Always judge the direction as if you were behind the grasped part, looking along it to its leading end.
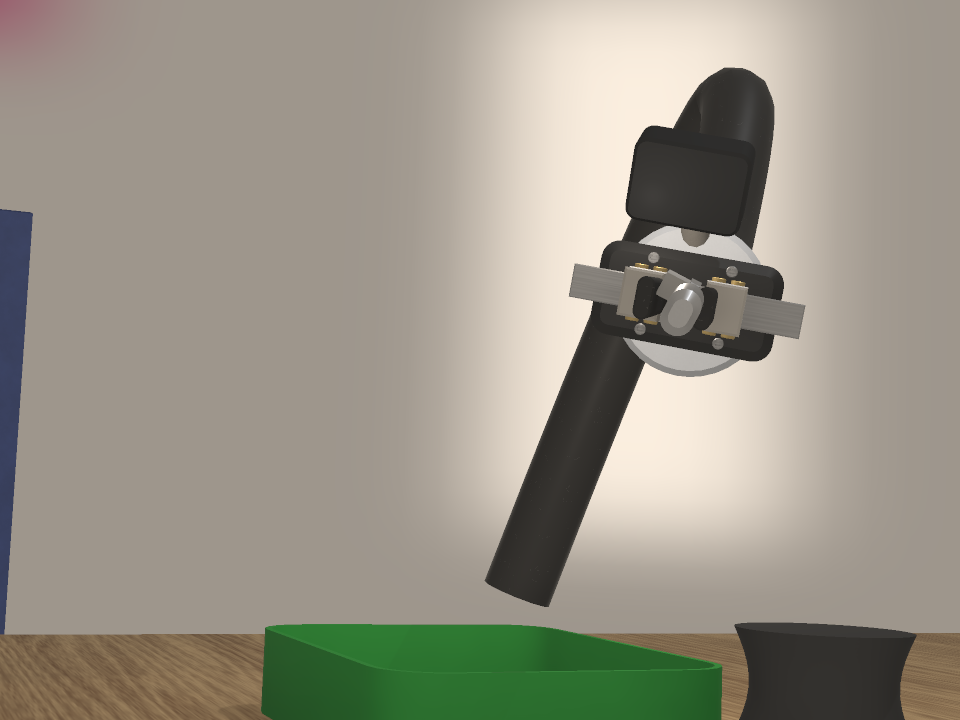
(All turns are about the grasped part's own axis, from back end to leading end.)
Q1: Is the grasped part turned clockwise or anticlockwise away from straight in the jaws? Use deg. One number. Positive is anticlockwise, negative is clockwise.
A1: 18
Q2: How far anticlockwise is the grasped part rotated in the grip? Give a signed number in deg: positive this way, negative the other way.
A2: 18
